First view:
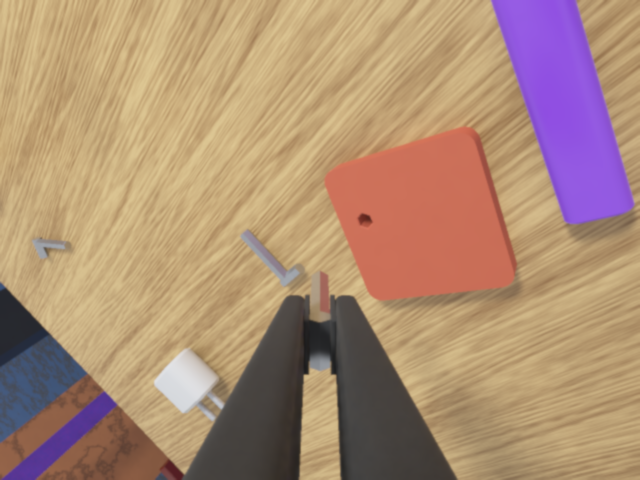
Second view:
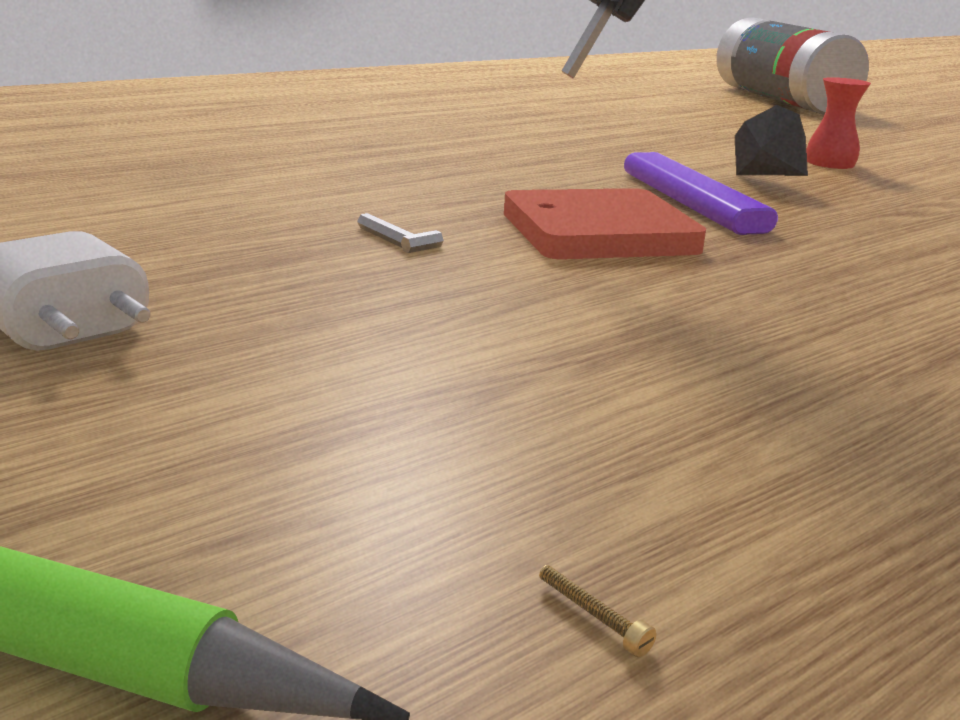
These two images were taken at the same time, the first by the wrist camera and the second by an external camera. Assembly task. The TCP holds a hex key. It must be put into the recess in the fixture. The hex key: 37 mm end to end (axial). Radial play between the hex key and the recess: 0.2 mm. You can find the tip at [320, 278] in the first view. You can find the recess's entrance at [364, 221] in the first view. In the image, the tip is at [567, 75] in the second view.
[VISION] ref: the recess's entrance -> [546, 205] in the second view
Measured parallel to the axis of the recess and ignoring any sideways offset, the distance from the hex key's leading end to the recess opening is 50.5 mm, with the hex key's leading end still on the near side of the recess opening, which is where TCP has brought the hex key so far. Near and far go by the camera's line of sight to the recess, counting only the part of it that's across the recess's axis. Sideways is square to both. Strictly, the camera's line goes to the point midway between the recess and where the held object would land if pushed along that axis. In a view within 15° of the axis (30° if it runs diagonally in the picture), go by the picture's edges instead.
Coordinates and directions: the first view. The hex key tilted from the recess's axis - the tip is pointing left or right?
Left

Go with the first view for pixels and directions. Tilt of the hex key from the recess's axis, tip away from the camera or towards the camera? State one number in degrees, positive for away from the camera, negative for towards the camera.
24

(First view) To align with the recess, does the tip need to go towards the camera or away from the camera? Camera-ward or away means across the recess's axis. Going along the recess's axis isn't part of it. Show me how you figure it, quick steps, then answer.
The first view: tip at [320, 278], recess at [364, 221]
The second view: tip at [567, 75], recess at [546, 205]
Let g be the gap along the axis, d the offset away from the first view's camera, and s the offset to the right in the first view
s ≈ 1.9 mm
In the first view it looks 24.5 mm out along the axis: 0.54 g + 0.84 d - 0.01 s = 24.5
In the second view it looks 49.2 mm out along the axis: 0.97 g - 0.2 d - 0.17 s = 49.2
Solving: g = 50.4 mm, d = -3.2 mm
Answer: Away

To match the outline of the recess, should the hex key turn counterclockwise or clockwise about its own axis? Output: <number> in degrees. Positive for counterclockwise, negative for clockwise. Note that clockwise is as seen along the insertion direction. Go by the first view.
22

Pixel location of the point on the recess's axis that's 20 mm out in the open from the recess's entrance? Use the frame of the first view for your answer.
[346, 241]

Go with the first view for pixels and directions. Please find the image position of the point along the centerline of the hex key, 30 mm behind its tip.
[320, 321]

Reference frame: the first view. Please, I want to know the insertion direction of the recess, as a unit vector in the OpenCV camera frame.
[0.44, -0.44, 0.78]

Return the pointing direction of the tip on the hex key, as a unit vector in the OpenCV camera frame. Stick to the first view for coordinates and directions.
[0.00, -0.31, 0.95]

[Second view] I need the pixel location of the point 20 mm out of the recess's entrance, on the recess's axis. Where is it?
[550, 155]

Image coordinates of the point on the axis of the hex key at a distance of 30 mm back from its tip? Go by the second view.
[609, 2]

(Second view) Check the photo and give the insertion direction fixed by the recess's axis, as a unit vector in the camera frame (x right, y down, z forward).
[-0.05, 0.91, 0.41]

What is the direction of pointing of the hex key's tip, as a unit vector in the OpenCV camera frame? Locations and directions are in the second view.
[-0.50, 0.82, 0.26]

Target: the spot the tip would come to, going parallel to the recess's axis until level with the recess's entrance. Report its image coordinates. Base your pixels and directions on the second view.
[556, 205]

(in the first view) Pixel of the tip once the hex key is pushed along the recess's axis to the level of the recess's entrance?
[372, 218]
